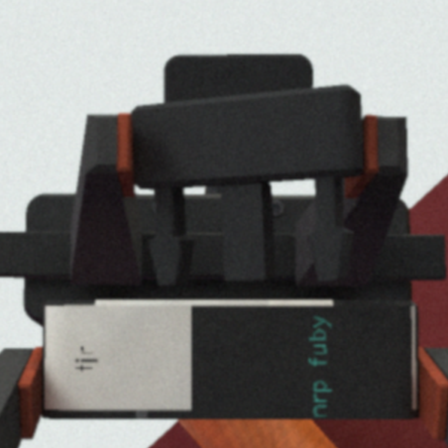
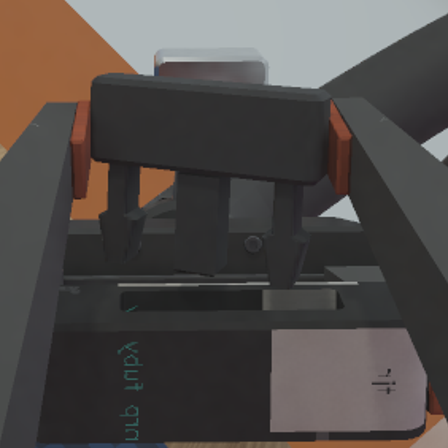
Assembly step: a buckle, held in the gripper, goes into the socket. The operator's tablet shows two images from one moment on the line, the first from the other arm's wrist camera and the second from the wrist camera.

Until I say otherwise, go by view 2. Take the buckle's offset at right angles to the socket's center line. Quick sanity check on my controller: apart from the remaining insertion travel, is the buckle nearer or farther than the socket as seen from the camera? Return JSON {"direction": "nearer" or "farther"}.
{"direction": "farther"}
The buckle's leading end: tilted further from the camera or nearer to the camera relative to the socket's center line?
Nearer
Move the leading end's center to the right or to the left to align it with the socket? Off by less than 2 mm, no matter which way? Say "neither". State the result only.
Right
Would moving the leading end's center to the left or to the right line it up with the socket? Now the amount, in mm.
Right, 5.2 mm
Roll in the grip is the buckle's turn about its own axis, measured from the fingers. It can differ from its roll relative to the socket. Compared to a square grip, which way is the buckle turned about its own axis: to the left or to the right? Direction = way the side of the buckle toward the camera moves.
Left
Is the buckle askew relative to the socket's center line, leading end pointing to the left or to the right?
Left
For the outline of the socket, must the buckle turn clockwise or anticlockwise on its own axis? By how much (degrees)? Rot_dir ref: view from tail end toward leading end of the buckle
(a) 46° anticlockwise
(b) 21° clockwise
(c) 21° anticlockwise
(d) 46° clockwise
c
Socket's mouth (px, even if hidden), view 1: [222, 302]
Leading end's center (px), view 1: [250, 281]
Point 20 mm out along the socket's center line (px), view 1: [221, 193]
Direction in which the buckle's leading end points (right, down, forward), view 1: [0.05, 1.00, 0.06]
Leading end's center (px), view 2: [200, 269]
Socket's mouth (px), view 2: [230, 300]
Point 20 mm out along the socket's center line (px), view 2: [231, 186]
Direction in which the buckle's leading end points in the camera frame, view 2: [-0.04, 1.00, 0.08]
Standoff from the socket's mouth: 3.5 mm
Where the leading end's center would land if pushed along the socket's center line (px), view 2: [200, 288]
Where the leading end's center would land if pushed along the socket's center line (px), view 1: [250, 301]
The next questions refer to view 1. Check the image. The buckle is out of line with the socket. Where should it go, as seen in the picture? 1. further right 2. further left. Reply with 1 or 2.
2
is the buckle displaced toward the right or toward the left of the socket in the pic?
toward the right
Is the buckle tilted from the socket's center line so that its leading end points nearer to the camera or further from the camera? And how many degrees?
Further, 7°
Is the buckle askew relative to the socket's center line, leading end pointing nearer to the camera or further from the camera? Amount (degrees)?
Further, 7°
